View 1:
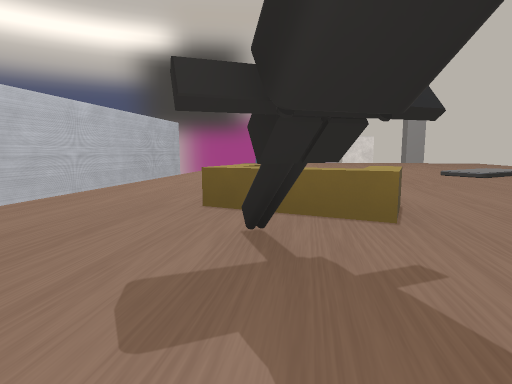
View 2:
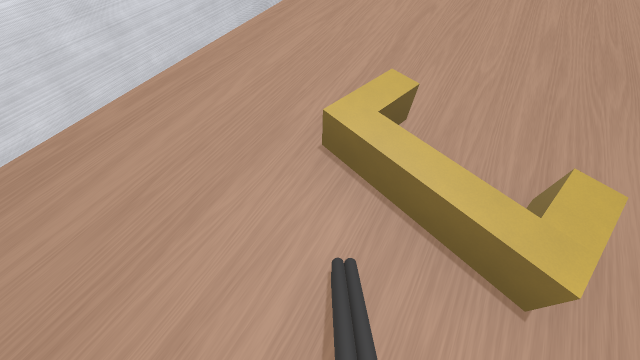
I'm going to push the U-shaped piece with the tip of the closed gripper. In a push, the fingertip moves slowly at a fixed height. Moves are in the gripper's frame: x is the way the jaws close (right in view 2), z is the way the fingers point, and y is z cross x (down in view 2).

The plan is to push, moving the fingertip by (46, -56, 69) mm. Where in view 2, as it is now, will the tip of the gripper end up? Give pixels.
(407, 137)

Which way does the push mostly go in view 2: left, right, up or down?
up

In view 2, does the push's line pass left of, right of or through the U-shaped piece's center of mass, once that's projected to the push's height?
Left of it

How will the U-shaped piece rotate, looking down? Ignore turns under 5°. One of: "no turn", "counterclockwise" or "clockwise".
clockwise
